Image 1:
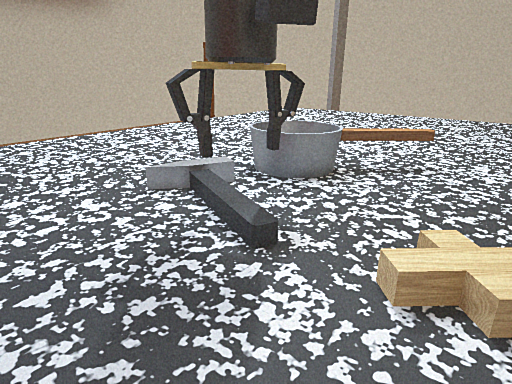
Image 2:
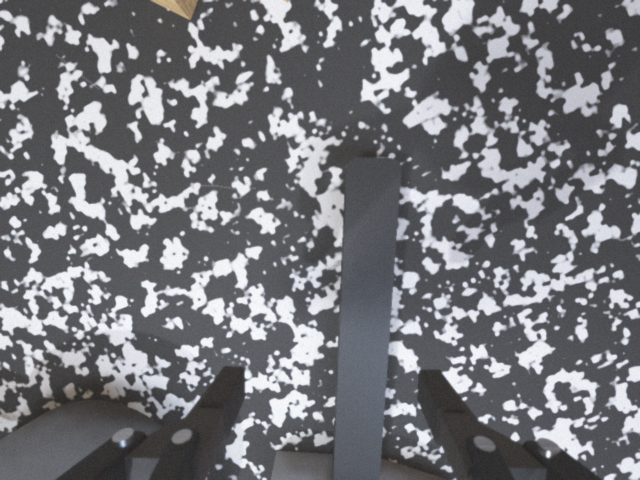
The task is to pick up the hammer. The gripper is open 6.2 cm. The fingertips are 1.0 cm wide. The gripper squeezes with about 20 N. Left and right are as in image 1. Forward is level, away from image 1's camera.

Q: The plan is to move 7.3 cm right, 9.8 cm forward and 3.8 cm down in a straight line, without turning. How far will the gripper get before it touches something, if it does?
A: About 9.5 cm
